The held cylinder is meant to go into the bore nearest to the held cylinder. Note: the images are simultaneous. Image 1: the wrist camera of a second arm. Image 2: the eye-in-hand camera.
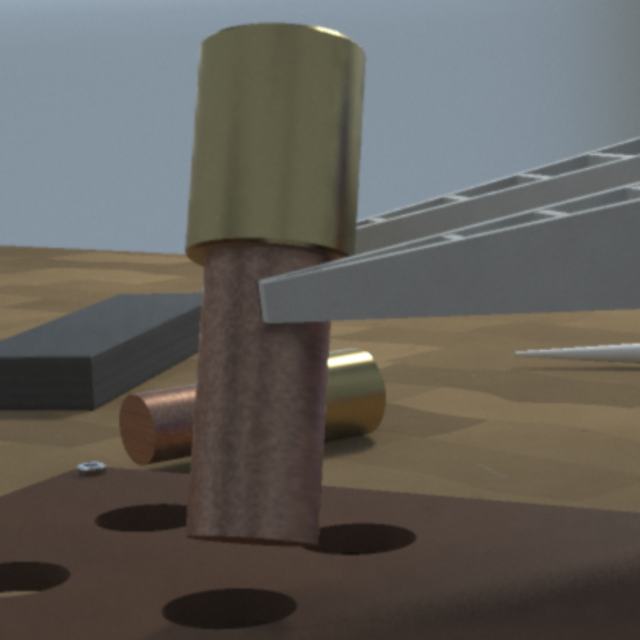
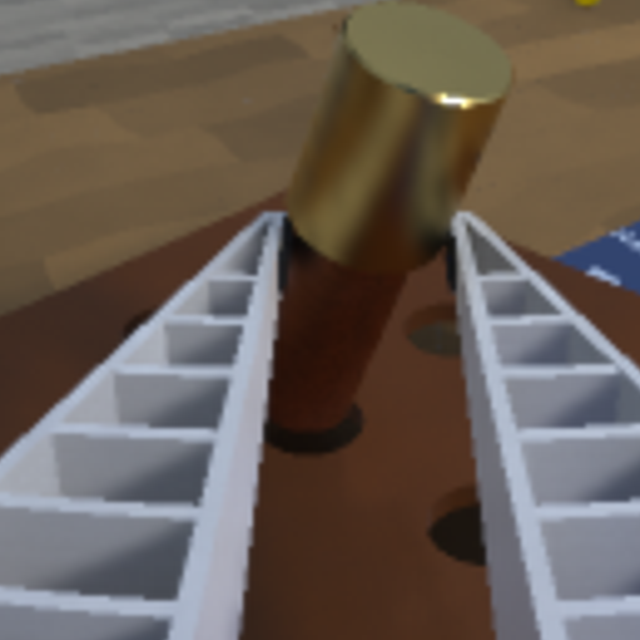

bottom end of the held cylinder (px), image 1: (251, 541)
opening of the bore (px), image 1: (229, 608)
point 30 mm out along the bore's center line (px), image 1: (217, 392)
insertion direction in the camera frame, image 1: [0.06, 0.98, 0.17]
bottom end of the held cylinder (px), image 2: (298, 389)
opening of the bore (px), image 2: (309, 420)
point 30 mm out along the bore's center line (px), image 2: (304, 275)
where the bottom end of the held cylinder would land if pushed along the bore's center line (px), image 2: (300, 432)
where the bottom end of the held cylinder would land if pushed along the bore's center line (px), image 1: (255, 608)
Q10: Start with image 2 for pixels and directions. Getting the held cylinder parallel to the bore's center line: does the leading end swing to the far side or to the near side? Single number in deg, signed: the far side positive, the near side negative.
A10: -12
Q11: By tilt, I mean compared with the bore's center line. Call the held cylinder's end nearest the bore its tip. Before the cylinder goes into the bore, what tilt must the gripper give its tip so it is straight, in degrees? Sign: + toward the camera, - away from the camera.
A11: +12°
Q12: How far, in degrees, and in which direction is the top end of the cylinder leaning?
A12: 16° to the right
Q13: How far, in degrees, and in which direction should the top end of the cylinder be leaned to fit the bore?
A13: 16° to the left
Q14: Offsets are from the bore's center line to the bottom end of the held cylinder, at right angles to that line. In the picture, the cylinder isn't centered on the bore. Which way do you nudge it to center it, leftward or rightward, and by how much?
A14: Rightward, 2 mm
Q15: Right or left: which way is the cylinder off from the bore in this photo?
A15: It's off to the left.
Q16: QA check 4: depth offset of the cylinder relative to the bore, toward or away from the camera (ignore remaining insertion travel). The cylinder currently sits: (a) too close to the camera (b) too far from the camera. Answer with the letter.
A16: a
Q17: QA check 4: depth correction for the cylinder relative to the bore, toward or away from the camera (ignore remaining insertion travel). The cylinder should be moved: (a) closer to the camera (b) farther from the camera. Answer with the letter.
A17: b
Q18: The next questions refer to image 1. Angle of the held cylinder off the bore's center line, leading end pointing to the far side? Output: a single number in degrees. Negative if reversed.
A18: -18
